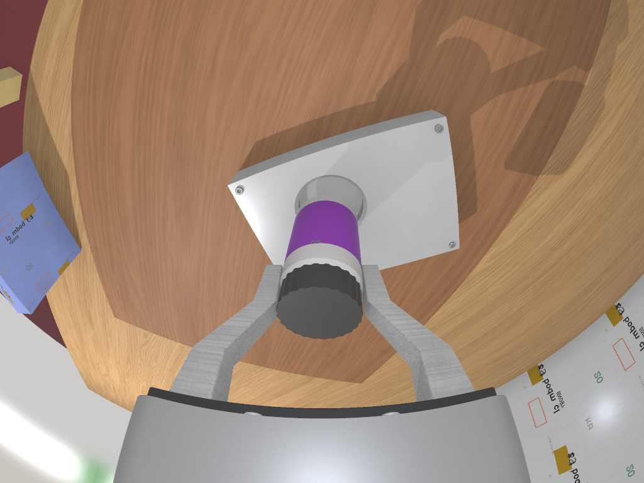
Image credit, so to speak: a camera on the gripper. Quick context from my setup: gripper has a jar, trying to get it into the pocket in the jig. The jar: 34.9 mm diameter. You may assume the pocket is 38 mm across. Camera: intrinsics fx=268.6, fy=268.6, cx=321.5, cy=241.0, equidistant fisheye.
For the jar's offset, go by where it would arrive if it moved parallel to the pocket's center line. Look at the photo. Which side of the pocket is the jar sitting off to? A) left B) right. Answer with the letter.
A
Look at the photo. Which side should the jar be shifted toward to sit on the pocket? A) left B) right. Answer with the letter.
B
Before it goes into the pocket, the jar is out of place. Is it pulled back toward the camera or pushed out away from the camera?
Pushed out
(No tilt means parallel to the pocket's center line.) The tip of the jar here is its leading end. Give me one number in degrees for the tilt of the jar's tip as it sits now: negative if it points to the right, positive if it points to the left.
-2°
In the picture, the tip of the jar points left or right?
right
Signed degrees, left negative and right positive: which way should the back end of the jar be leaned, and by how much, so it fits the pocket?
+2°
